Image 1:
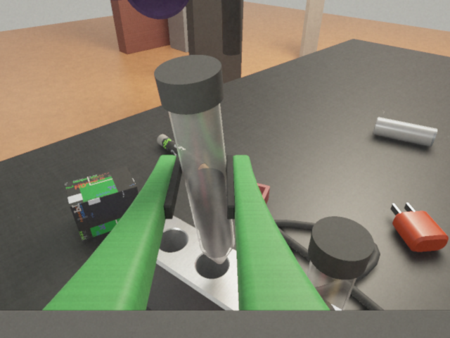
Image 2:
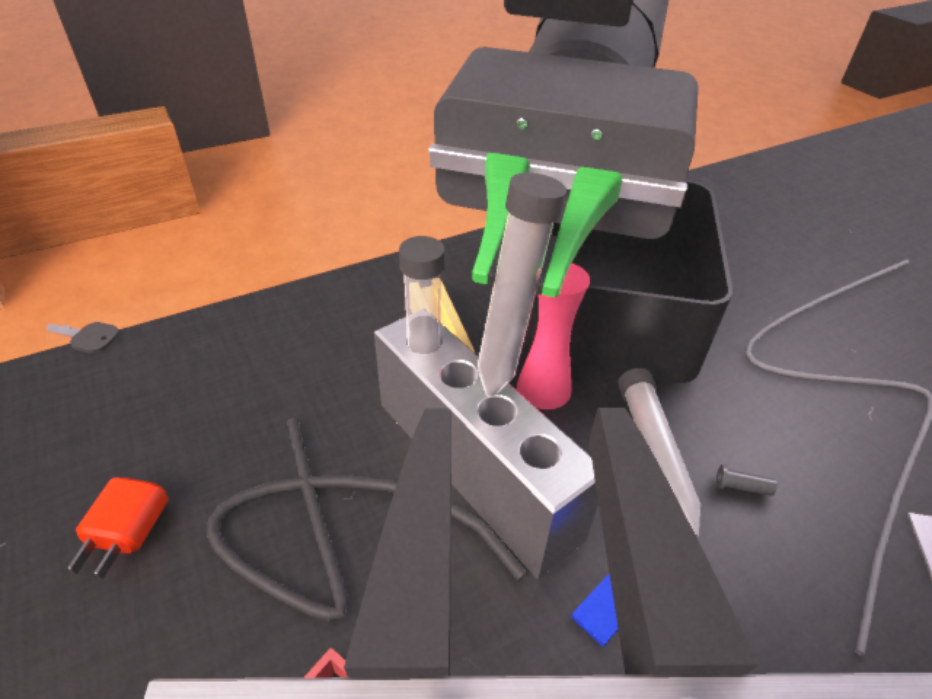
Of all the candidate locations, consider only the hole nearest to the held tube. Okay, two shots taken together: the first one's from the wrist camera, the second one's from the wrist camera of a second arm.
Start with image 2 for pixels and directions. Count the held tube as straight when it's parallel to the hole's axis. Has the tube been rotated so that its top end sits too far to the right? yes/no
yes
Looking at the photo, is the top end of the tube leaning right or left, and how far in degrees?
Right, 6.0°
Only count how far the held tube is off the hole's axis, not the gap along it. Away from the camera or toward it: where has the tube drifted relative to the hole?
Away from it
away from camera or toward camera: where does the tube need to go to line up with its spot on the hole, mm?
toward camera, 3.5 mm
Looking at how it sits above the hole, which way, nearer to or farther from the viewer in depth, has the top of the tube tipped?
Away from the viewer
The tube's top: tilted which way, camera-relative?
Away from the camera.
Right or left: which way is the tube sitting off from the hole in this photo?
left
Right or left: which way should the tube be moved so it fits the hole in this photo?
right
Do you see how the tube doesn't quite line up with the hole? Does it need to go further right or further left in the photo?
It needs to go further right.
